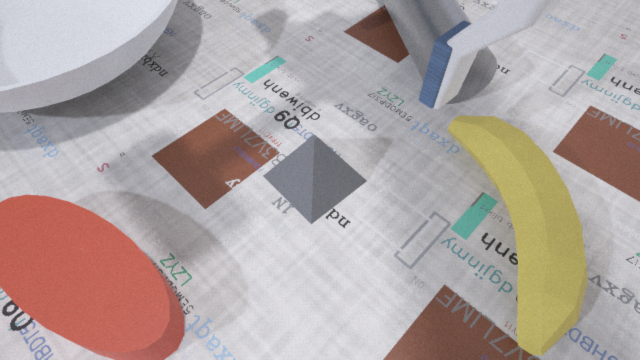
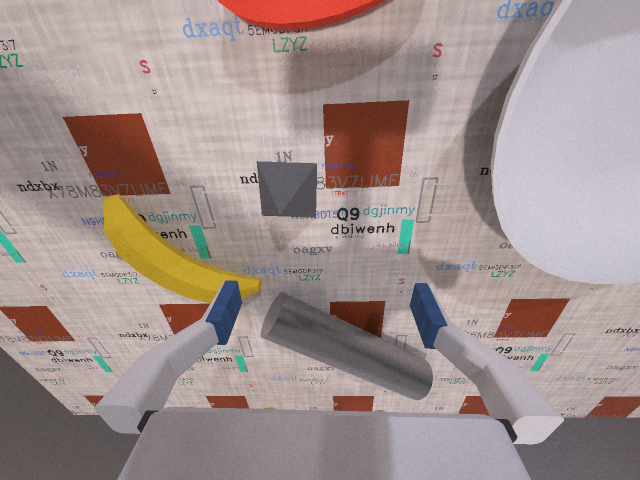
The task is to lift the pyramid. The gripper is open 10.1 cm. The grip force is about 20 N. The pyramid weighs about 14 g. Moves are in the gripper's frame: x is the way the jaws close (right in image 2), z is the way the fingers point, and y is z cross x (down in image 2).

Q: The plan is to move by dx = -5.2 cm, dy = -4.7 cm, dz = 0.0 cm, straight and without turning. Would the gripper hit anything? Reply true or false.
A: false
